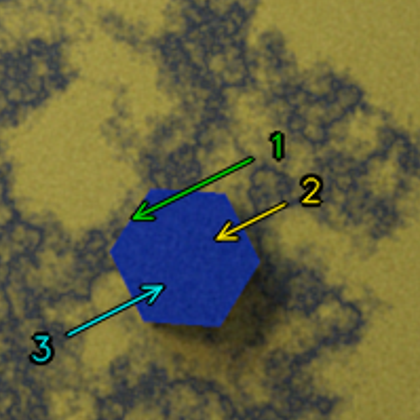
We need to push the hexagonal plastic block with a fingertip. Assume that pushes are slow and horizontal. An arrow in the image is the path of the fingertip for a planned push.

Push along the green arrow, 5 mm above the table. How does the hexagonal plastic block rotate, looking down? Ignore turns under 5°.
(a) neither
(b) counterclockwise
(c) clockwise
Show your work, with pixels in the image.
The push goes from (251, 159) to (134, 218).
In the image, it goes mostly left.
The center of mass is at (183, 256).
The push's line passes above the center of mass.
Pushing left, above the center of mass, turns it counterclockwise.
Answer: b
